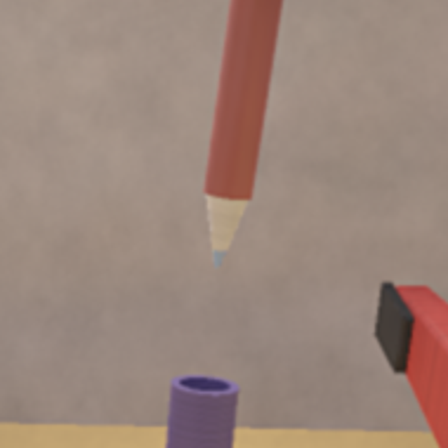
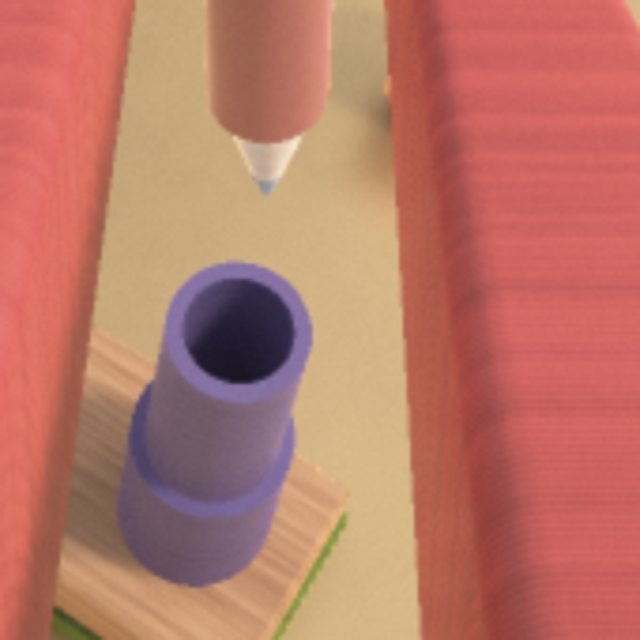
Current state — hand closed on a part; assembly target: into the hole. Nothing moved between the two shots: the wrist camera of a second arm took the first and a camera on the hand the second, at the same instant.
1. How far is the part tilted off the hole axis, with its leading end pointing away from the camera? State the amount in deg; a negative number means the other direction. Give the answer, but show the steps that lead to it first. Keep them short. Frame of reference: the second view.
If it were straight, the part would be seen about 32° from end-on
It's seen about 31° from end-on
Its rear end leans 32 - 31 = 1° nearer to the camera, so its leading end points further from the camera
So: 1

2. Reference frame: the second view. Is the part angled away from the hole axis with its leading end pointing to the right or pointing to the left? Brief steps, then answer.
Leading end at (266, 189)
30 mm back along its center line: (268, 32)
If it were straight, that would be at (305, 33)
The difference has a component of 36.0 px to the left
At about 9.64 px/mm, that's 36.0 / 9.64 = 3.7 mm
Its rear end leans asin(3.7 / 30) = 7° that way, so its leading end points to the right
So: Right

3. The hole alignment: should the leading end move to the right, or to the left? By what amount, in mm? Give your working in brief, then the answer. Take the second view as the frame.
Leading end at (266, 189), hole at (239, 329)
Gap along the axis ≈ 32.7 mm
Pushed straight in, it lands at (232, 329)
Its miss has a component of 6.5 px to the left
Scale that way ≈ 7.88 px/mm
Offset = 6.5 / 7.88 = 0.8 mm
So: Right, 0.8 mm
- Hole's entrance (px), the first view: (205, 384)
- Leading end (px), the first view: (216, 267)
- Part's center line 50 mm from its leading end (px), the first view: (245, 75)
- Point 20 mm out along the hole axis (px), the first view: (211, 313)
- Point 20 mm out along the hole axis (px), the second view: (259, 248)
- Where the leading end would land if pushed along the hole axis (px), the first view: (206, 385)
